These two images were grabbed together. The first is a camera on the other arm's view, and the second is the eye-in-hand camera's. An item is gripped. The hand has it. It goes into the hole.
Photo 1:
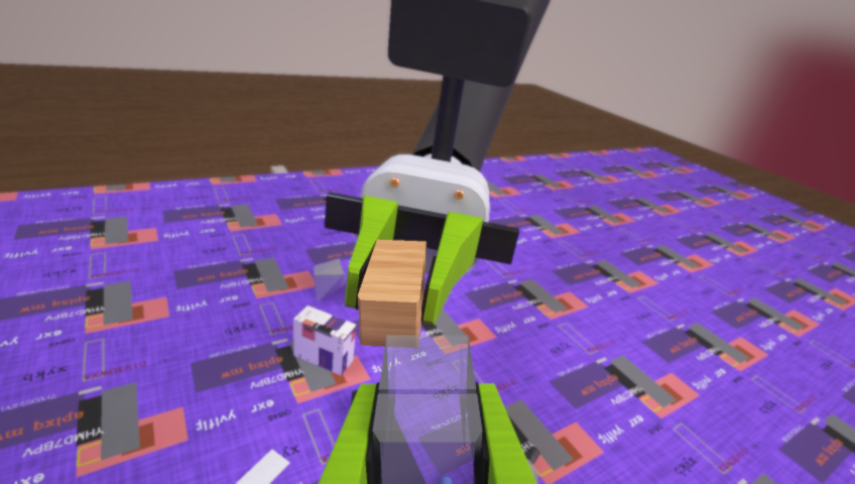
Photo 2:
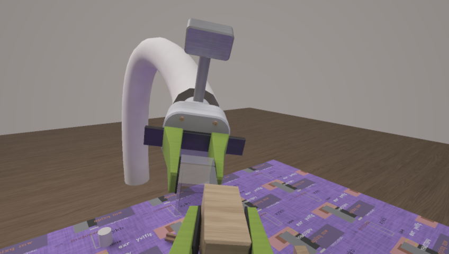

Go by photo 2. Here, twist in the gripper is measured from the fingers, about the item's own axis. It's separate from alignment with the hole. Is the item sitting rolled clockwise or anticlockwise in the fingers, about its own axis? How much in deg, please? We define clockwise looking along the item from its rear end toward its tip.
Clockwise, 7°
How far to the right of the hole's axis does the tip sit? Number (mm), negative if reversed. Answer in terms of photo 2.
+15
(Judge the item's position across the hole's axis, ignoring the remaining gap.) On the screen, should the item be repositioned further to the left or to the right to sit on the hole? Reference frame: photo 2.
It should be repositioned further to the left.
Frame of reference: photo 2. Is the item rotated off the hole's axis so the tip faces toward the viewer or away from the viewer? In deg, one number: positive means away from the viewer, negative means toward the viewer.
+3
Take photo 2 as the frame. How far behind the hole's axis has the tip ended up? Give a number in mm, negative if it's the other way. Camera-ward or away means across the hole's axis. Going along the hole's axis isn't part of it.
-8
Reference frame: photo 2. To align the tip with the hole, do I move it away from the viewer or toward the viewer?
Away
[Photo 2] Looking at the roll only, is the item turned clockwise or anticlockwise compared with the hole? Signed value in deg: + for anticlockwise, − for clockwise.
+1
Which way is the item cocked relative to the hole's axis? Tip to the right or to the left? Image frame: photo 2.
Right
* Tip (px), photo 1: (388, 324)
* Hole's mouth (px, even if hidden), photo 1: (427, 368)
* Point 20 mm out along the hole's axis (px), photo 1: (427, 332)
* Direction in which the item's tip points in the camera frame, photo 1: [-0.04, 0.43, -0.90]
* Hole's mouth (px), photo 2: (195, 200)
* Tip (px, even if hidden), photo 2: (219, 198)
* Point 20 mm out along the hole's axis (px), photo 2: (195, 223)
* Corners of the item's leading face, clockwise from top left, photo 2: (206, 184), (236, 186), (231, 212), (202, 209)
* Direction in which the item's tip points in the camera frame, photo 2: [-0.08, -0.31, 0.95]
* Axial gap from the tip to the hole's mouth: 9 mm
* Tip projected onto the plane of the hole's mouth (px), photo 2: (217, 189)
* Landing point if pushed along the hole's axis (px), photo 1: (386, 341)
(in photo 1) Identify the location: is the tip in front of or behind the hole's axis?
In front
